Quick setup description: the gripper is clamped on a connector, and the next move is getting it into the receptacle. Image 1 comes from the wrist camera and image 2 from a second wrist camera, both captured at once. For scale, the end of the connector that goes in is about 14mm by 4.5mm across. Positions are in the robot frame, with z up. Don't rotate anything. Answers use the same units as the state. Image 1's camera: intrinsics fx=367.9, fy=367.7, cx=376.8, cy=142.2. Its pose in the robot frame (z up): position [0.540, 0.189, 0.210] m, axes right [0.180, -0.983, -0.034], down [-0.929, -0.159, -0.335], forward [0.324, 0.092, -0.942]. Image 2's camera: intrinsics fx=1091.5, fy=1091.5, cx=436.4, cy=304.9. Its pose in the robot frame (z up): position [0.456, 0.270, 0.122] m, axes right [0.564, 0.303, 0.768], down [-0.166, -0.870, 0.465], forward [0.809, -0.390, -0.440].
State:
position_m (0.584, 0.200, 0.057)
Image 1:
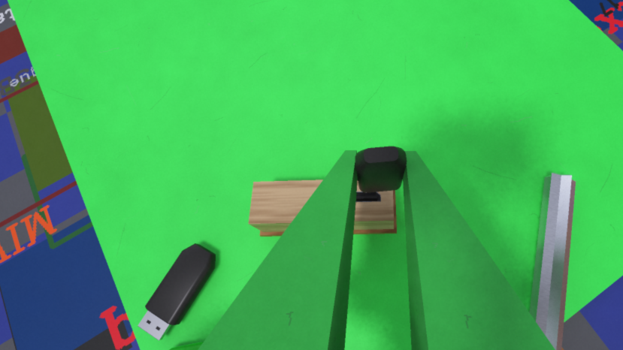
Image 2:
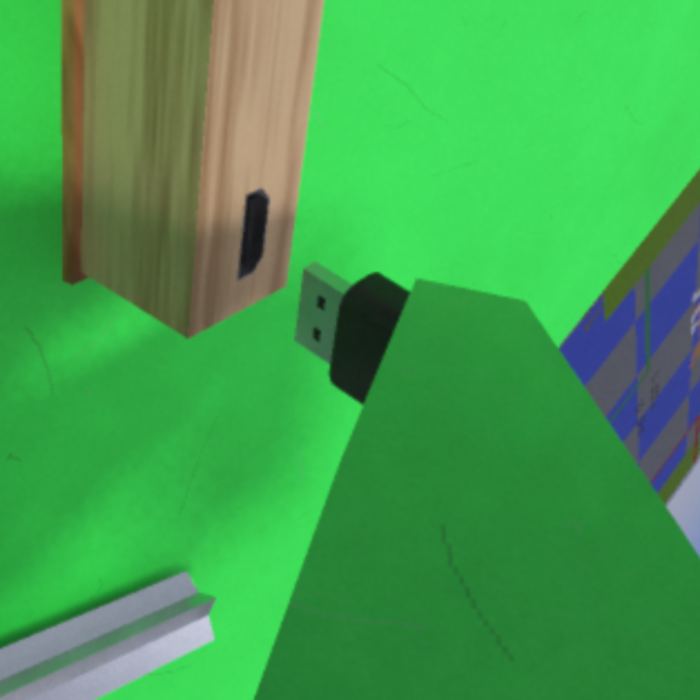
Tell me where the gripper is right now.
(0.584, 0.200, 0.057)
